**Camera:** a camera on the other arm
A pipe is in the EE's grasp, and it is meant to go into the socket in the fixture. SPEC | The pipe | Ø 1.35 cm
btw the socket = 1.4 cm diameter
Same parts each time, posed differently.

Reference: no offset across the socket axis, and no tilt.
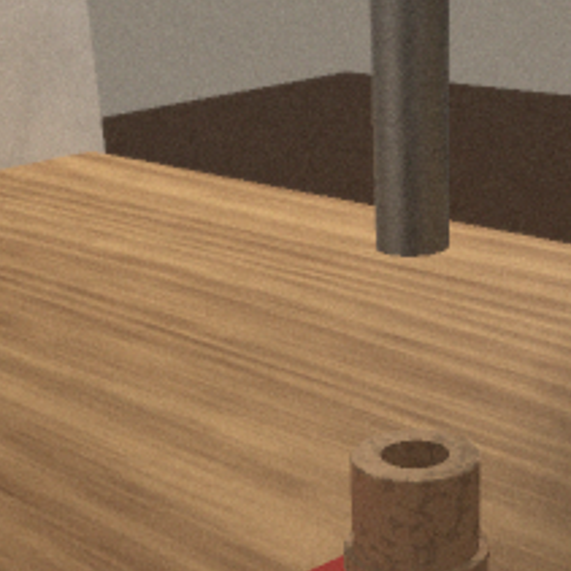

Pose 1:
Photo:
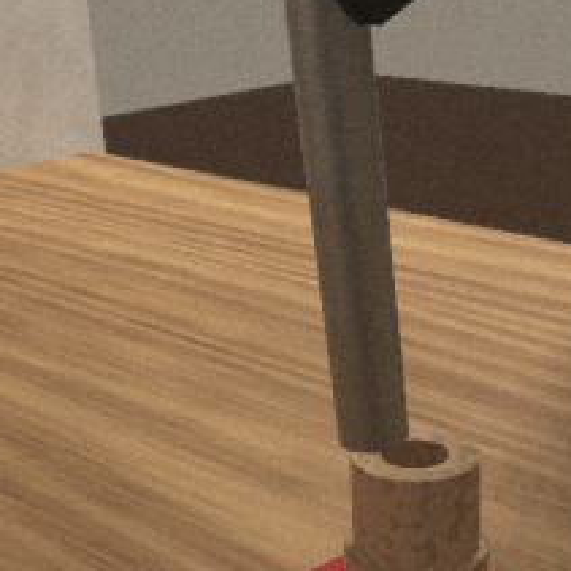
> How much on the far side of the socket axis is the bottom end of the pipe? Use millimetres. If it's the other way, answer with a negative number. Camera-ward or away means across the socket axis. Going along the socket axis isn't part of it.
-10
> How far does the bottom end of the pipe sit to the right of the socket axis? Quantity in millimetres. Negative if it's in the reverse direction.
-8
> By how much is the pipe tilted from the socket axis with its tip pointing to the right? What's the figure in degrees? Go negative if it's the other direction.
4
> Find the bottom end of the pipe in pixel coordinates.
[374, 437]
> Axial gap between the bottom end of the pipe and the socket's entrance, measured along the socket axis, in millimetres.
8 mm

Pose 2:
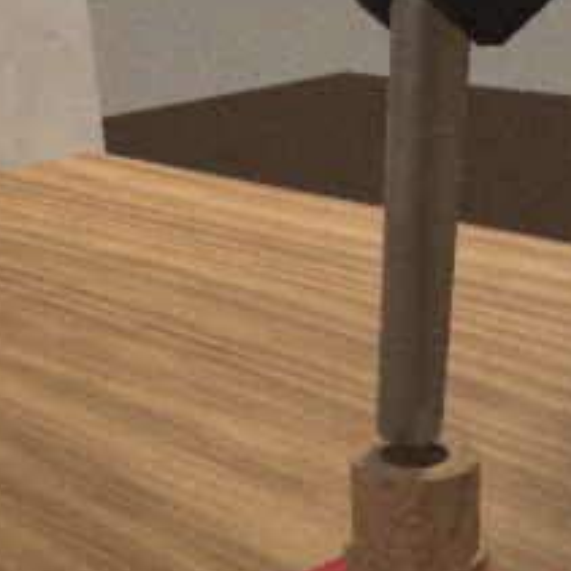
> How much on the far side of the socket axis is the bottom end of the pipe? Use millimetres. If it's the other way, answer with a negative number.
6
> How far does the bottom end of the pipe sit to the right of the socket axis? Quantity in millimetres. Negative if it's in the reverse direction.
-1
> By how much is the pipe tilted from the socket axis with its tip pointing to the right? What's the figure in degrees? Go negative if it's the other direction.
-3
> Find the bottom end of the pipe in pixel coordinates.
[409, 428]
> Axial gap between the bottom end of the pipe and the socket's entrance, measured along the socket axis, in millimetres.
3 mm

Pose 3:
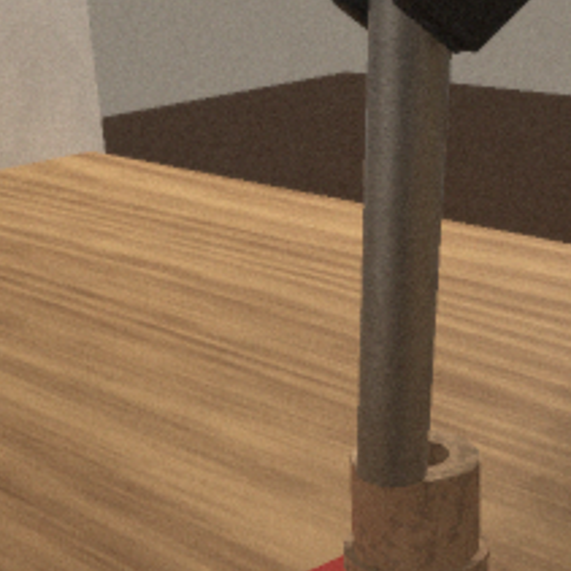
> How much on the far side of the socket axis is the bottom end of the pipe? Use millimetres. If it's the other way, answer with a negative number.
-14
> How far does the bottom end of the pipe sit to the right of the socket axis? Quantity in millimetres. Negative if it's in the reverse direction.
-5
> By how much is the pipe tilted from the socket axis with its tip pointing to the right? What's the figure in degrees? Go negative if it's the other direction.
-3
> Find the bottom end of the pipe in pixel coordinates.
[391, 471]
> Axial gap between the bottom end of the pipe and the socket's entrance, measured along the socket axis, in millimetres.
3 mm

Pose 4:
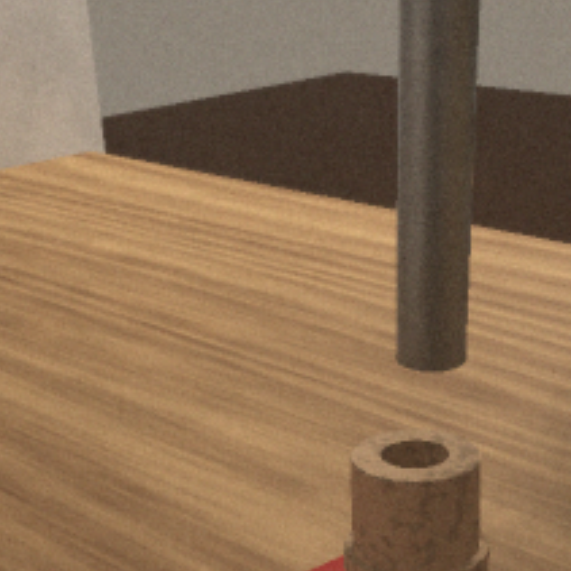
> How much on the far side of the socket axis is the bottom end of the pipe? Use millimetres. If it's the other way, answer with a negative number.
-1
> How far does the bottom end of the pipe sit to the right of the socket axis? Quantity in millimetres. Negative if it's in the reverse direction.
3
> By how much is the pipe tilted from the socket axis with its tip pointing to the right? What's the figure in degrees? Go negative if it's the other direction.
-2
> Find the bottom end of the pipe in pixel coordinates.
[430, 358]
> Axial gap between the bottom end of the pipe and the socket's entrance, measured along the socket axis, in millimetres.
21 mm

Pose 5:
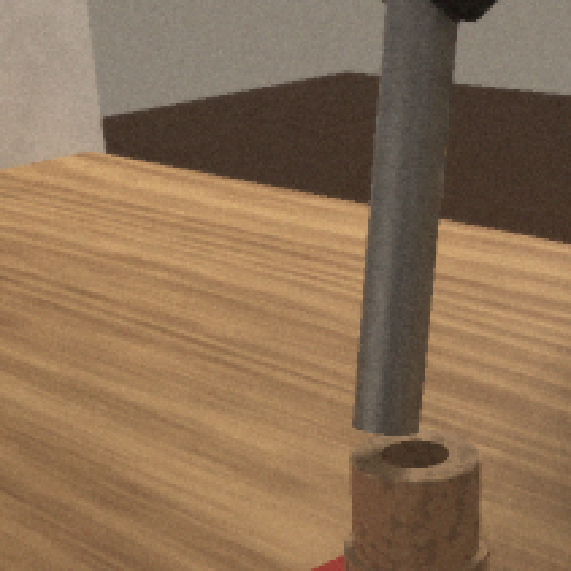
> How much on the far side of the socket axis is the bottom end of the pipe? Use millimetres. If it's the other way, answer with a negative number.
1
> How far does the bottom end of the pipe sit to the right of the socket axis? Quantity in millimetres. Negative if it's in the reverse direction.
-6
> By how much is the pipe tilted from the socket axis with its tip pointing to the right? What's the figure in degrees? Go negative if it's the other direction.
-6
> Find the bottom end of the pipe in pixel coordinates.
[385, 428]
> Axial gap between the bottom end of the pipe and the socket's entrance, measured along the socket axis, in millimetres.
5 mm

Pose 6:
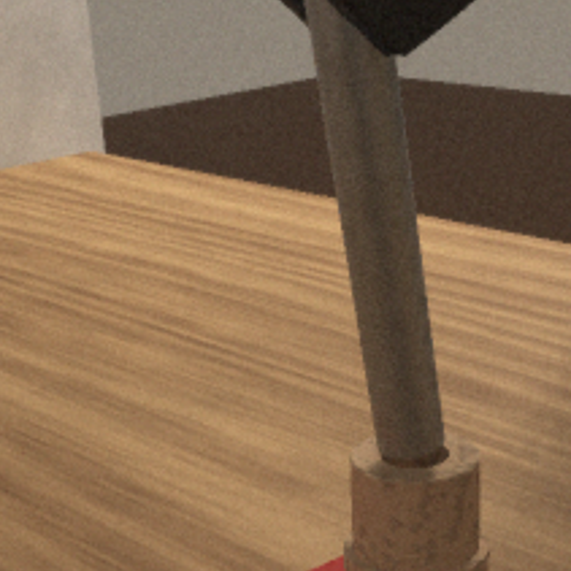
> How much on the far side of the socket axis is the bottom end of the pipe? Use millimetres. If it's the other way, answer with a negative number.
-3
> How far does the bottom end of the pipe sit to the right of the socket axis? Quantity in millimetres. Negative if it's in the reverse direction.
-1
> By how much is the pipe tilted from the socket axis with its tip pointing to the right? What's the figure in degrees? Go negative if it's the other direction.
7
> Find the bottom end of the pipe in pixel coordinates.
[410, 441]
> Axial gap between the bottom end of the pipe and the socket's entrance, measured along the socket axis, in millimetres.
4 mm

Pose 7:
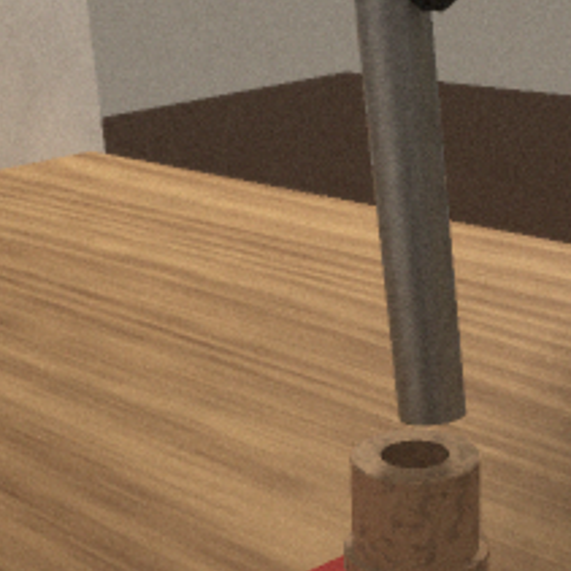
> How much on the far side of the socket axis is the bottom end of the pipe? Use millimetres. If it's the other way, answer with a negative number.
2
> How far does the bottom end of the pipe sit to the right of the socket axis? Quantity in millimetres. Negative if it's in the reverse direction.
4
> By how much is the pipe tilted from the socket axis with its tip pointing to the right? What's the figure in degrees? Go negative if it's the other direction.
5
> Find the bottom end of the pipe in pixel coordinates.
[432, 415]
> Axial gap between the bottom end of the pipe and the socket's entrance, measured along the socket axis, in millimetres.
7 mm
